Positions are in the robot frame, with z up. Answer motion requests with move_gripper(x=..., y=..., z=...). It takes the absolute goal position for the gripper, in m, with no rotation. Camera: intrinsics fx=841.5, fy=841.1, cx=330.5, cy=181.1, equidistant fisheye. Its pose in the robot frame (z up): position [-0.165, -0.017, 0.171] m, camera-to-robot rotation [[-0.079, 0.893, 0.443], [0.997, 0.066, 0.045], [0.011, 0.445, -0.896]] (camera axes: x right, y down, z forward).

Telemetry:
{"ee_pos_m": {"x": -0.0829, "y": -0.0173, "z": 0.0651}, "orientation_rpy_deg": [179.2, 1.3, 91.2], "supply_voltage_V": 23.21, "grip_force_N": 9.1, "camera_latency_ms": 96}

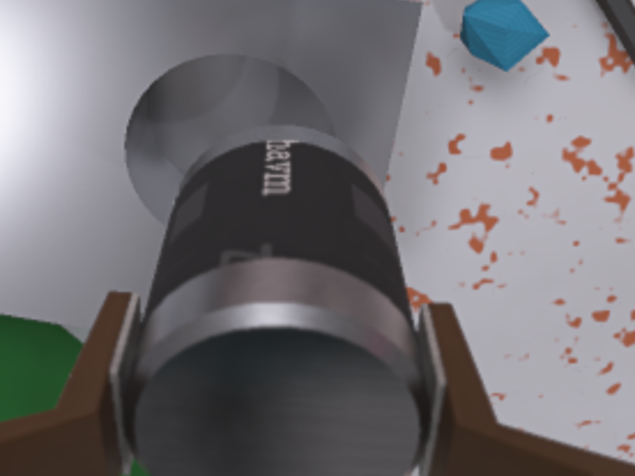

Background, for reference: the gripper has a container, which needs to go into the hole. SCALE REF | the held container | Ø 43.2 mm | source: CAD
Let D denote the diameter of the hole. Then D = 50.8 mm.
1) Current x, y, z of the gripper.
{"x": -0.0829, "y": -0.0173, "z": 0.0651}

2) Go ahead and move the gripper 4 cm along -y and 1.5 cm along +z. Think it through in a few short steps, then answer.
Now at {"x": -0.0829, "y": -0.0173, "z": 0.0651}
Move by {"x": 0.0000, "y": -0.0400, "z": 0.0150}
x: -0.0829 + 0.0000 = -0.0829
y: -0.0173 - 0.0400 = -0.0573
z: 0.0651 + 0.0150 = 0.0801
Answer: move_gripper(x=-0.0829, y=-0.0573, z=0.0801)
